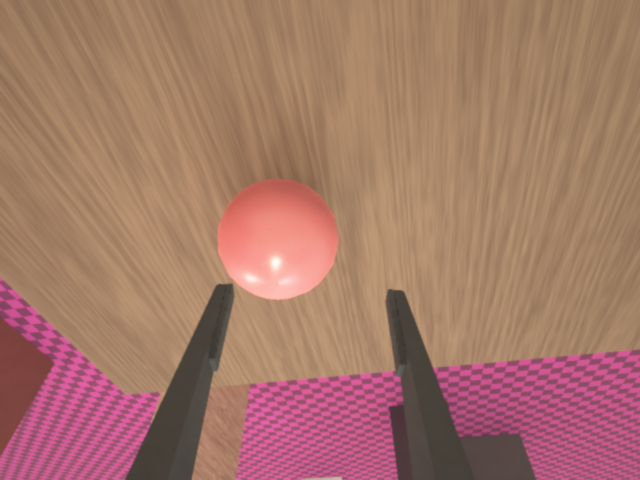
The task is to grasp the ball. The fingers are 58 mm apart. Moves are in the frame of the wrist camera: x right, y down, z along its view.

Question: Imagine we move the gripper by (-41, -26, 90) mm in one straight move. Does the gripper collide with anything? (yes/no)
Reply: yes

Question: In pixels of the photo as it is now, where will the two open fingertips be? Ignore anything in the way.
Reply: (199, 227) and (294, 231)

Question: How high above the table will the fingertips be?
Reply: -6 mm
